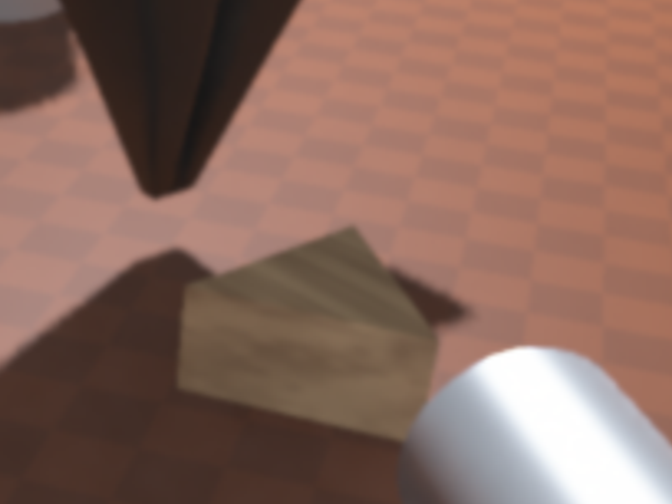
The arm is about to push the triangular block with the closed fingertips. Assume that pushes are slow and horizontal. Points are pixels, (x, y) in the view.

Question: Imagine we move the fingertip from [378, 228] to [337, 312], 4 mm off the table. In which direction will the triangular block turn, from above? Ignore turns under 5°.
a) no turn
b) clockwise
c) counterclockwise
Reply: a
